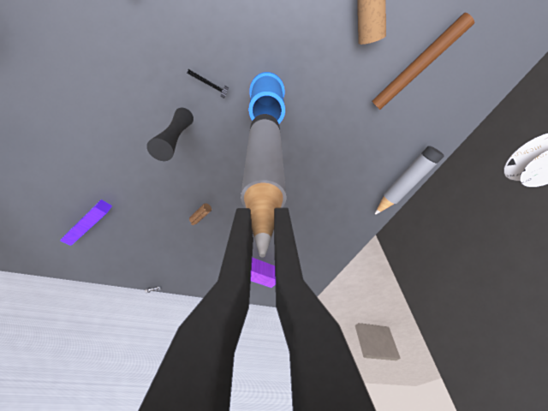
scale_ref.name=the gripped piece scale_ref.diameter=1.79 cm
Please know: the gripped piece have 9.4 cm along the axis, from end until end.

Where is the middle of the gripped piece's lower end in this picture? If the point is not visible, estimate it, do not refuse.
(265, 128)

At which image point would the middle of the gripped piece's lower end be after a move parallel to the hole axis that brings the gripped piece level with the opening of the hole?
(265, 110)

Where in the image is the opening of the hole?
(267, 110)

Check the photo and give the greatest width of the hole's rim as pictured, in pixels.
30 px

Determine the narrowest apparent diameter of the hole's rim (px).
29 px

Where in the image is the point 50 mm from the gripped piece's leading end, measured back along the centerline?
(264, 174)

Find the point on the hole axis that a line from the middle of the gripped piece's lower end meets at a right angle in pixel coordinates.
(266, 128)

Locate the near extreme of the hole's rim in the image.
(267, 95)

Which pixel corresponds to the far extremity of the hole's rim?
(266, 125)

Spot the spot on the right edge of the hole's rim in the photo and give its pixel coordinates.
(281, 111)

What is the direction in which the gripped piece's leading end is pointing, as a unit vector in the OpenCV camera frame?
[-0.02, -0.66, 0.75]

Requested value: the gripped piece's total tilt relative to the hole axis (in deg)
0 degrees
